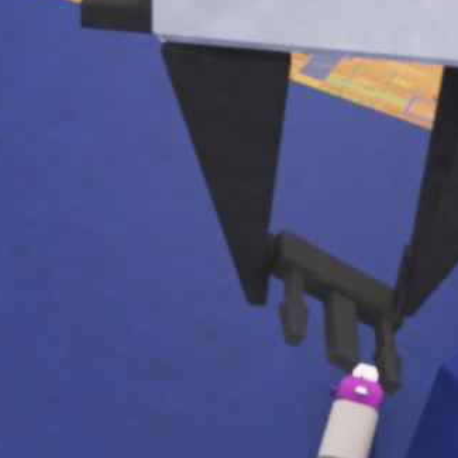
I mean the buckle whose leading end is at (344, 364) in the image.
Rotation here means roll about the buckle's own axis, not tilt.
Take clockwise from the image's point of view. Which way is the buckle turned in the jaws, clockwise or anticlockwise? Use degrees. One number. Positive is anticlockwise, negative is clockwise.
-28
